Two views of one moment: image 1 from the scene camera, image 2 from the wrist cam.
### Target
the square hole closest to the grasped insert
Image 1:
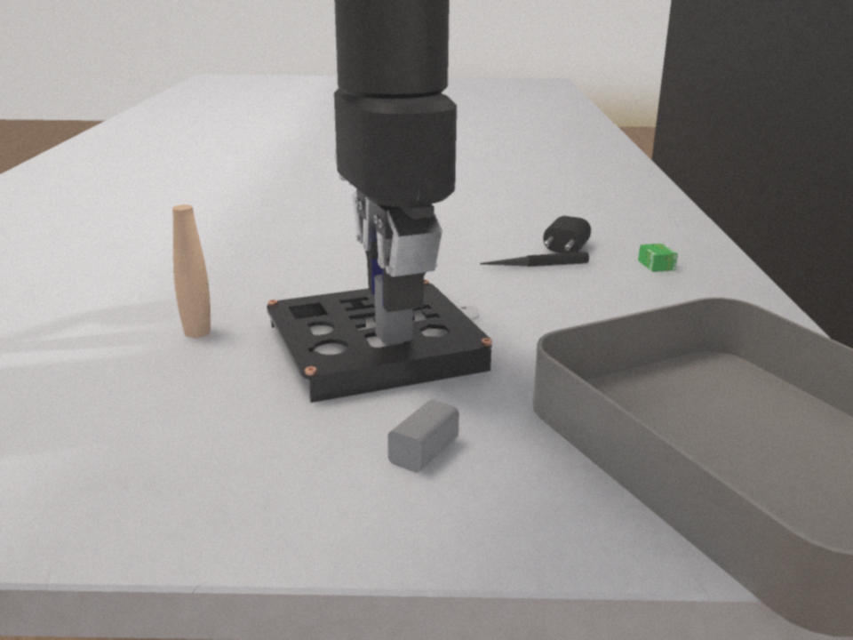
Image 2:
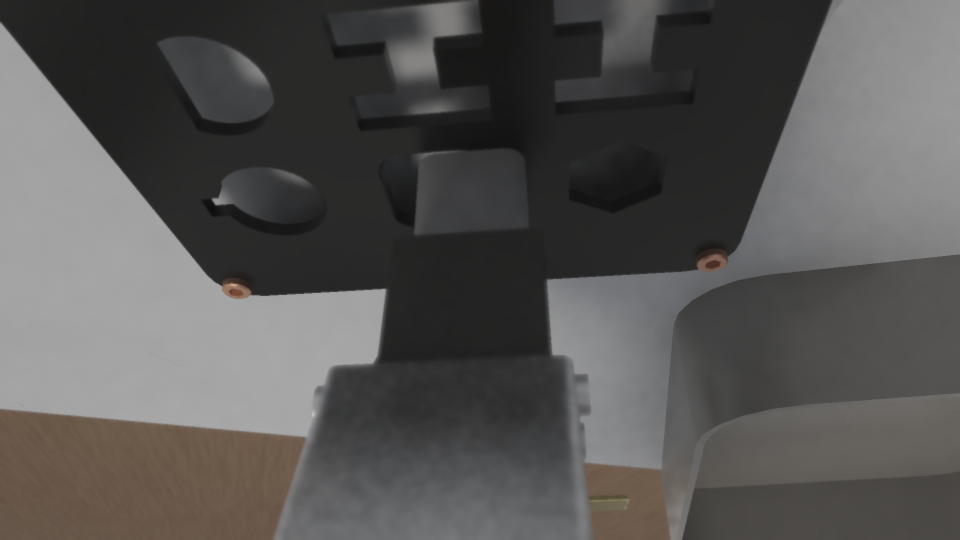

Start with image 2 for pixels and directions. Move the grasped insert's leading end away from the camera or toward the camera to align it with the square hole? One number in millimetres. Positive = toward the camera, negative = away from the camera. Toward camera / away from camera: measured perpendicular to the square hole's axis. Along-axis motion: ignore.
-2.1

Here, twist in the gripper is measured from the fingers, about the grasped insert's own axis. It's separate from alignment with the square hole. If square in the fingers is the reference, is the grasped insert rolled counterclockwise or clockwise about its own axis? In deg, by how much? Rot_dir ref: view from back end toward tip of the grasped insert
0°

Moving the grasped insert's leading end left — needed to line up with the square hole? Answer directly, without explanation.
yes

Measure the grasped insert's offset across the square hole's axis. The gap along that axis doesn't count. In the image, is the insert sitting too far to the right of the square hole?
Yes

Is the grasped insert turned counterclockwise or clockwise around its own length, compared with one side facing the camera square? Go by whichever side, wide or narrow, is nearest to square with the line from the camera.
counterclockwise

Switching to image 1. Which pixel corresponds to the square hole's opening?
[384, 338]

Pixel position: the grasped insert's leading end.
[394, 335]

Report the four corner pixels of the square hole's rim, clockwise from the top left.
[362, 333], [394, 329], [406, 342], [373, 347]

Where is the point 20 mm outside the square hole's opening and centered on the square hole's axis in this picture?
[383, 309]

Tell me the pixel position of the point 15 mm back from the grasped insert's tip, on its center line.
[393, 314]

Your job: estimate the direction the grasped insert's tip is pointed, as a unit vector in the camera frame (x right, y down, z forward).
[-0.01, 0.91, 0.42]

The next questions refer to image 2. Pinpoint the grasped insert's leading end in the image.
[475, 186]

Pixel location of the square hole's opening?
[441, 191]

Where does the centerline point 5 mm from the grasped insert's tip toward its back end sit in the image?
[475, 206]

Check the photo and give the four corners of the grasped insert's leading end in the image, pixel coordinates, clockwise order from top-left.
[415, 155], [523, 146], [528, 214], [433, 221]

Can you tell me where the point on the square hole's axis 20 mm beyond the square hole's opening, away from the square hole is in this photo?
[437, 274]

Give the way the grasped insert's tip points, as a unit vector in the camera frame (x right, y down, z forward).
[0.00, -0.83, 0.55]

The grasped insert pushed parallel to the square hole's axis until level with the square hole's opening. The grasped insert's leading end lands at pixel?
[475, 185]

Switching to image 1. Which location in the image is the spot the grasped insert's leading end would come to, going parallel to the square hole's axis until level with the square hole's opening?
[394, 336]
